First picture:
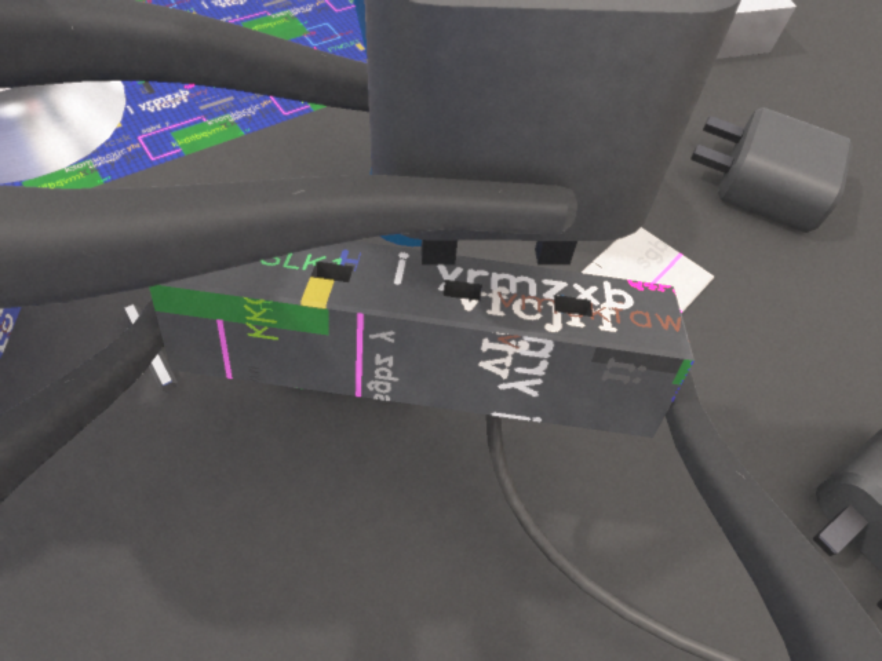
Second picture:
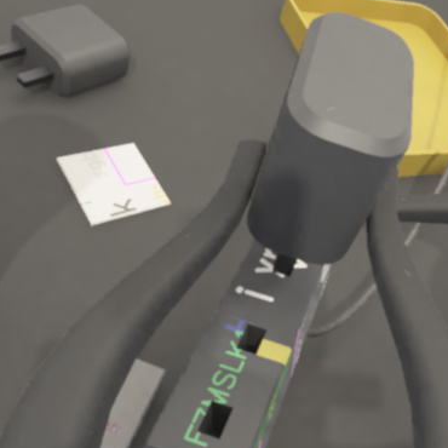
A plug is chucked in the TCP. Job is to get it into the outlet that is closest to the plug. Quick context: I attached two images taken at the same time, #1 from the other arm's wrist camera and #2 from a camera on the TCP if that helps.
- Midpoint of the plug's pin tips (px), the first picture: (495, 259)
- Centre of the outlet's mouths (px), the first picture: (517, 297)
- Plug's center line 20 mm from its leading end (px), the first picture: (510, 178)
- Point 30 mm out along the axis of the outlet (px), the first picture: (551, 160)
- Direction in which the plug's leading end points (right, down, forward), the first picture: [-0.06, 0.58, 0.81]
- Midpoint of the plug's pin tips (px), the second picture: (288, 232)
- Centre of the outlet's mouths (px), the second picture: (297, 237)
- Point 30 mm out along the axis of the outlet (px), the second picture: (307, 160)
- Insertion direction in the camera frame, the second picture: [-0.13, 0.73, 0.67]
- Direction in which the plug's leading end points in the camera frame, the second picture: [-0.31, 0.64, 0.70]
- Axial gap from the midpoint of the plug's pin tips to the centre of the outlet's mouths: 8 mm
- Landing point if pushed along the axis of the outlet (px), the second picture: (286, 249)
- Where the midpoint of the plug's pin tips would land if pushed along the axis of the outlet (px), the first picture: (489, 289)

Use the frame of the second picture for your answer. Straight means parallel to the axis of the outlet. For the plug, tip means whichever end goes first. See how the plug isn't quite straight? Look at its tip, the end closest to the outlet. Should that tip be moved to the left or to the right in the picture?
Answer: Right

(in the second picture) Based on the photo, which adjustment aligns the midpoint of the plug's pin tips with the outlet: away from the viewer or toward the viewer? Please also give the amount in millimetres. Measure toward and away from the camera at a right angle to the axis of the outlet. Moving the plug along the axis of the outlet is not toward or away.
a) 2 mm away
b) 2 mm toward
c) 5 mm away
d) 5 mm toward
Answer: c

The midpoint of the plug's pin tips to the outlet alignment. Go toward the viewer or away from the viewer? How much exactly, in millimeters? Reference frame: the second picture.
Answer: Away, 5 mm

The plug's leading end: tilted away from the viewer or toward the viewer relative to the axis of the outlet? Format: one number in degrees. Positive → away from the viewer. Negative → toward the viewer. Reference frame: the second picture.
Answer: +4

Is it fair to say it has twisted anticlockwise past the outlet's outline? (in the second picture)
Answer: Yes

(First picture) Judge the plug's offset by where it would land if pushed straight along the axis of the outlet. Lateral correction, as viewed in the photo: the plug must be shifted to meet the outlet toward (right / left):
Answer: Right

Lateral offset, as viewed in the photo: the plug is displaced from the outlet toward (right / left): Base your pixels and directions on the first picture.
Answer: Left
